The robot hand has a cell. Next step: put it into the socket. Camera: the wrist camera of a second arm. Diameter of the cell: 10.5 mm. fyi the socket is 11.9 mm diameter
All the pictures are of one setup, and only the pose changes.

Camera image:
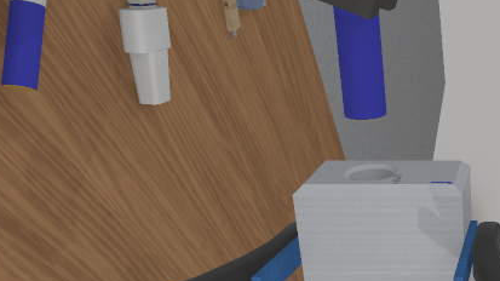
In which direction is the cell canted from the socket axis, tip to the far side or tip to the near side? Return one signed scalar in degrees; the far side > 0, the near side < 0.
0

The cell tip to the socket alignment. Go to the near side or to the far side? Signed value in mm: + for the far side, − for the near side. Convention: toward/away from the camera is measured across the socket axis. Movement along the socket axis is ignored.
0.0
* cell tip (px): [365, 115]
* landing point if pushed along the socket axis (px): [370, 172]

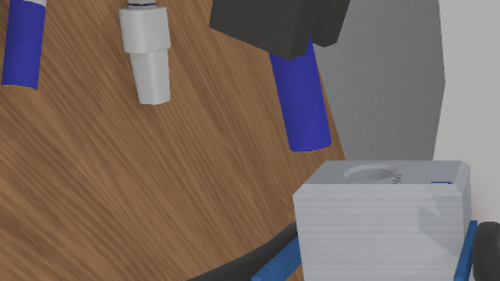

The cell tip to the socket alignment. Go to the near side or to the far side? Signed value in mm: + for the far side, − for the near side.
-4.7
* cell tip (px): [311, 146]
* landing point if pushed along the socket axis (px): [314, 171]

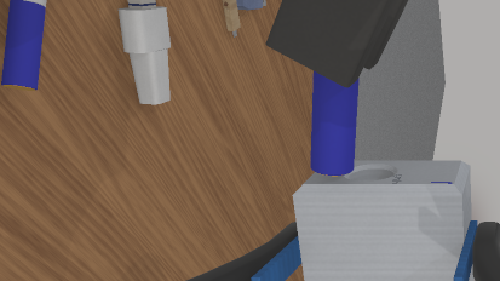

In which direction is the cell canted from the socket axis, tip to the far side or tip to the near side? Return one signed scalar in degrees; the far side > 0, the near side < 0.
4

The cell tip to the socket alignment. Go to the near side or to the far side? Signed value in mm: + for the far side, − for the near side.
3.0
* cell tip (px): [332, 168]
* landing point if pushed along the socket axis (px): [333, 179]

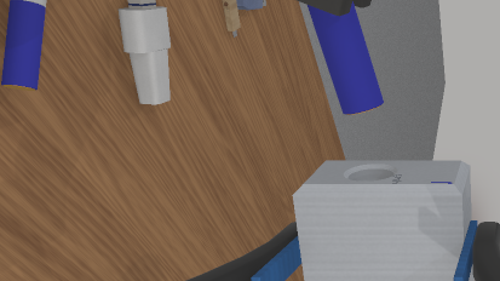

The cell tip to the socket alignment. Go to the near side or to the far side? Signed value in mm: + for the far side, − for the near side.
0.4
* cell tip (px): [363, 108]
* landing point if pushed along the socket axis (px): [369, 172]

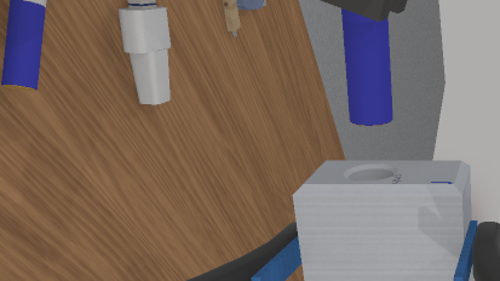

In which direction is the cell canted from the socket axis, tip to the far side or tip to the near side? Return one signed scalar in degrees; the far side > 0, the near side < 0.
1

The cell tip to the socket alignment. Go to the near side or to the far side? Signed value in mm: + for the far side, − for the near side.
4.3
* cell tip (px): [371, 121]
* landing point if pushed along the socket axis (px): [376, 177]

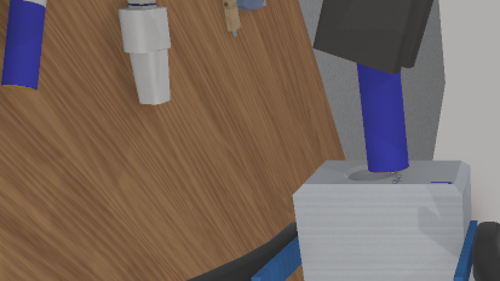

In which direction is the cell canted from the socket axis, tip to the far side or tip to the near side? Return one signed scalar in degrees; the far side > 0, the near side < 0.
-6

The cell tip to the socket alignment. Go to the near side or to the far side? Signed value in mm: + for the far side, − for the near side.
1.4
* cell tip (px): [388, 169]
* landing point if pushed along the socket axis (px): [389, 172]

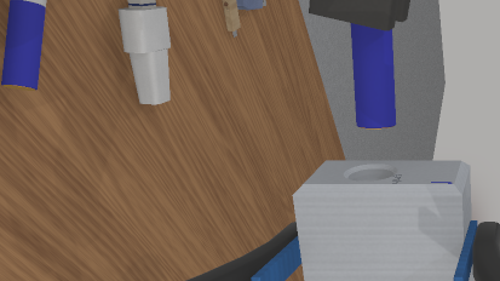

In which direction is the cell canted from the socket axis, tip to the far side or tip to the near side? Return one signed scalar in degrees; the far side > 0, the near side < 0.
-6

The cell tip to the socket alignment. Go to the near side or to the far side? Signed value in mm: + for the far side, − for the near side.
-9.0
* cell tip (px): [376, 126]
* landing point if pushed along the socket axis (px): [379, 161]
